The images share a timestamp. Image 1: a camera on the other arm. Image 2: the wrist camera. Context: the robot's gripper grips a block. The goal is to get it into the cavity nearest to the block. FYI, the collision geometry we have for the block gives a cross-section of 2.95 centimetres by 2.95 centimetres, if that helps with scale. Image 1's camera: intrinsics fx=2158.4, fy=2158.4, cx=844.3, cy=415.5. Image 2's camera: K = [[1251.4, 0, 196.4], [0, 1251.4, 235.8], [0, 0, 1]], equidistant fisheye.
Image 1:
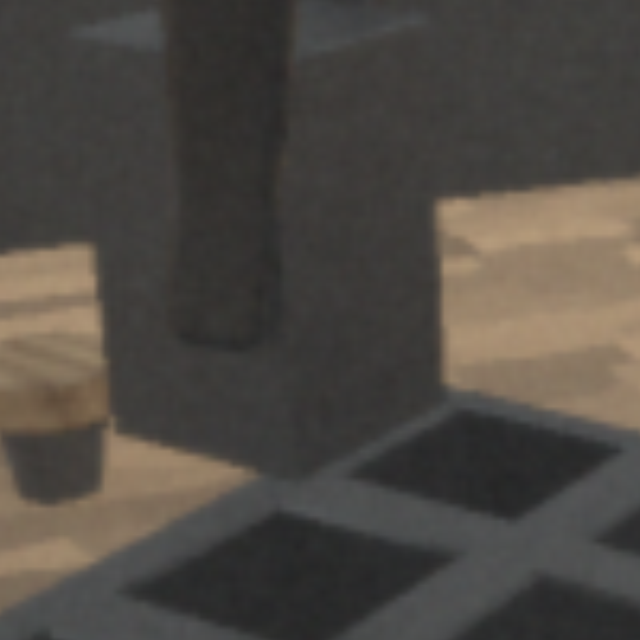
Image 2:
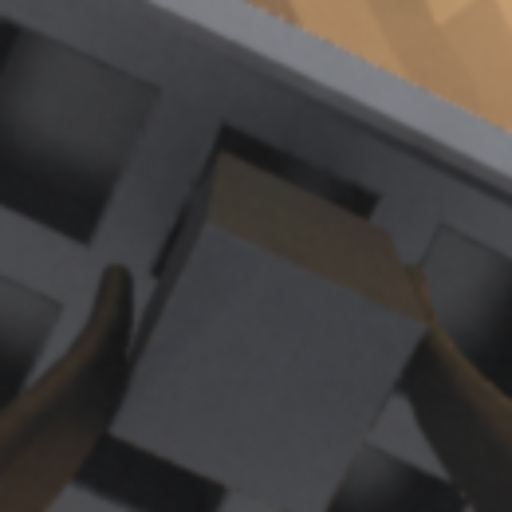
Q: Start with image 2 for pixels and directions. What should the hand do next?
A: It's lined up and straight, so slide it straight in.

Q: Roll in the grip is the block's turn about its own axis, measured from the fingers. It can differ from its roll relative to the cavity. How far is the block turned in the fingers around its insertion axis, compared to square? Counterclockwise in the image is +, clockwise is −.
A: -26°
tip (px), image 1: [283, 419]
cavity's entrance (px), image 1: [294, 571]
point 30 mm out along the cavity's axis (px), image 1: [278, 360]
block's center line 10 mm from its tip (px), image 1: [277, 347]
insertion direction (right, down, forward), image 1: [-0.03, 0.92, 0.39]
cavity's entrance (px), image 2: [264, 238]
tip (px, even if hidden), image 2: [264, 271]
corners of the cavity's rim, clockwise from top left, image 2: [223, 123], [380, 199], [303, 348], [149, 277]
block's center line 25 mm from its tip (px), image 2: [264, 317]
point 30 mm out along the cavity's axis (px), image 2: [264, 284]
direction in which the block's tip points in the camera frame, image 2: [0.05, -0.23, 0.97]
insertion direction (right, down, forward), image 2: [0.05, -0.23, 0.97]
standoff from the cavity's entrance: 21.9 mm
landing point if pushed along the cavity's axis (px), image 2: [263, 239]
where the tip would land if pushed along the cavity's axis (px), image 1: [295, 571]
